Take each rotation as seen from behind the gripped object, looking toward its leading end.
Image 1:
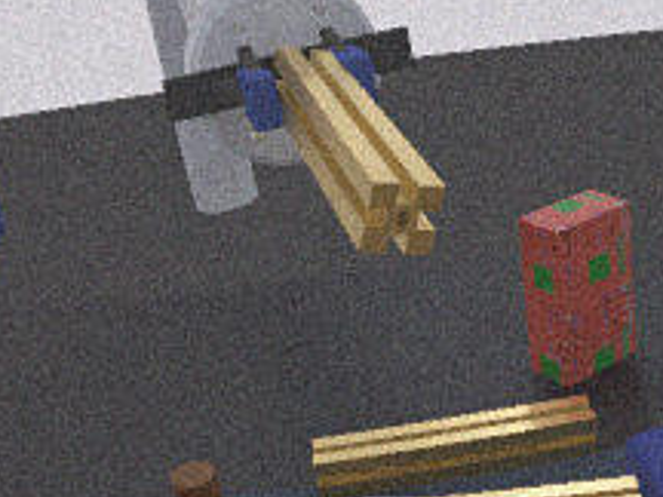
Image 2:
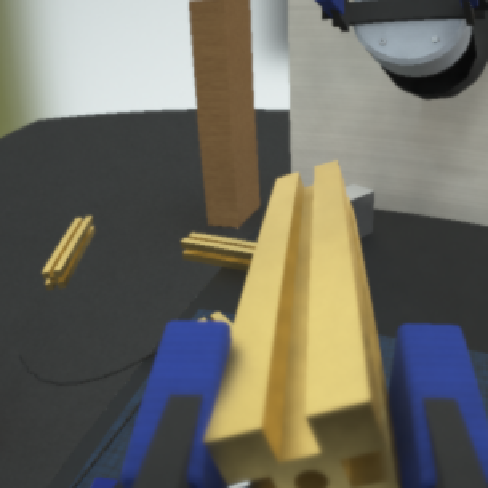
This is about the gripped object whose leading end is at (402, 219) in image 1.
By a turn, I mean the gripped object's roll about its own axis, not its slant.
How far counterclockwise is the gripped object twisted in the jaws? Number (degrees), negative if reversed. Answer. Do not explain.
19
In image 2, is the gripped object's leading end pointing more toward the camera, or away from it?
away
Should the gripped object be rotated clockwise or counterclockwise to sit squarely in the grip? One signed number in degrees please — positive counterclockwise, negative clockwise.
-19
